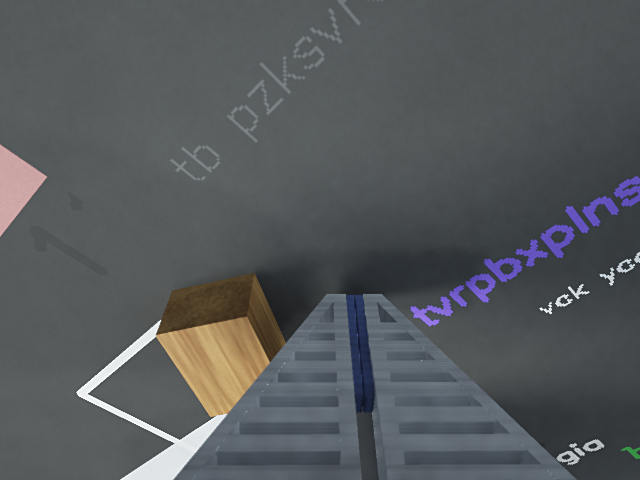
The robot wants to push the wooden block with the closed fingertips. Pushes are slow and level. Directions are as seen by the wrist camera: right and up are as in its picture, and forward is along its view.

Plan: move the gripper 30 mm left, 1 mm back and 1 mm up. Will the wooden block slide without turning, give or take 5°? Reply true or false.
false

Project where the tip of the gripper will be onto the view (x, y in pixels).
[238, 298]

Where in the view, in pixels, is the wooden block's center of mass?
[231, 347]
